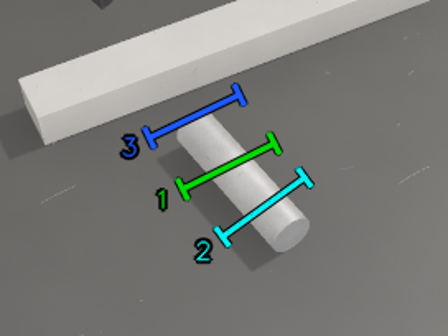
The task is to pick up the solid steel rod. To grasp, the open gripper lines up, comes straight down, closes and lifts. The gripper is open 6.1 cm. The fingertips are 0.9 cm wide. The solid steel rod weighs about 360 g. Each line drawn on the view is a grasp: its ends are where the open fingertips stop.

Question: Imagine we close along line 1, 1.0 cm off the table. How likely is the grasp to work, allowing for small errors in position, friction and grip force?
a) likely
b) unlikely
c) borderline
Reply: a
